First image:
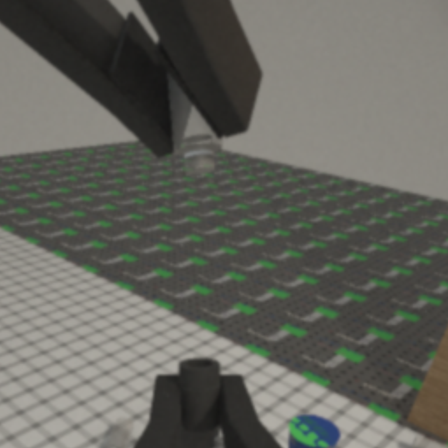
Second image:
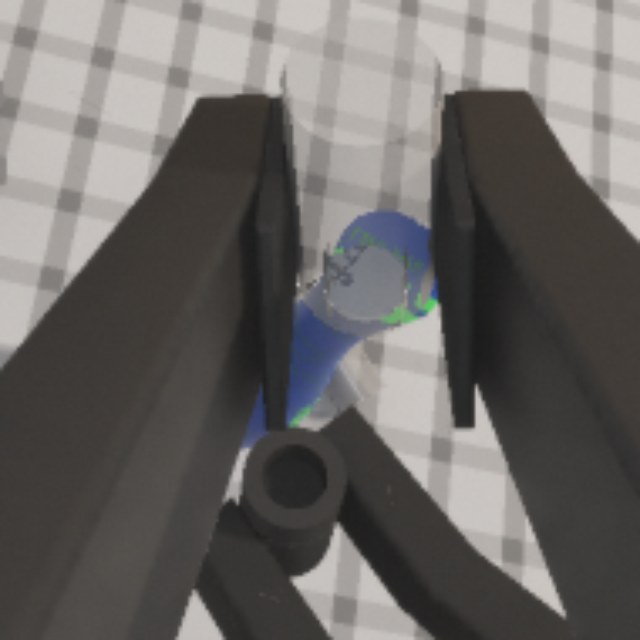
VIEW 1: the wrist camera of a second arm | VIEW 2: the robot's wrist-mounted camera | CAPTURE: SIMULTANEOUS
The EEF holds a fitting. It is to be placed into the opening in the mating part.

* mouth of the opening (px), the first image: (199, 363)
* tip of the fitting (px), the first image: (199, 171)
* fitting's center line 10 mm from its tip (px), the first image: (197, 134)
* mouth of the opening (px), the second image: (294, 476)
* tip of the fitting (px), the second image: (366, 302)
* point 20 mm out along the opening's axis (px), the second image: (305, 421)
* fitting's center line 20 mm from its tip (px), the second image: (364, 199)
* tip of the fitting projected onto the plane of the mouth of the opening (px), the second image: (318, 501)
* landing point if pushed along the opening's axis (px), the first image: (201, 367)
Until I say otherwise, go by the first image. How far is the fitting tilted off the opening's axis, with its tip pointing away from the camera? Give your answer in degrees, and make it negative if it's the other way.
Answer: -6
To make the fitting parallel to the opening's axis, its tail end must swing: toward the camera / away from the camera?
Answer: toward
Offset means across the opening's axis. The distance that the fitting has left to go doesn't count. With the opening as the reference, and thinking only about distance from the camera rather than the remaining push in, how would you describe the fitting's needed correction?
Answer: Further from the camera
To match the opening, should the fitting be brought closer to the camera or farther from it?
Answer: Farther
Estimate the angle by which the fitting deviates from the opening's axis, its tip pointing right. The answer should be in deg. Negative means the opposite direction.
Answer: 4
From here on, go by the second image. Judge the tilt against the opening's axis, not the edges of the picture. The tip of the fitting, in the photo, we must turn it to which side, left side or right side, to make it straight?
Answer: left
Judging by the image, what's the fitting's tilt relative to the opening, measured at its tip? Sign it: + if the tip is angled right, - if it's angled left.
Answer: 7°
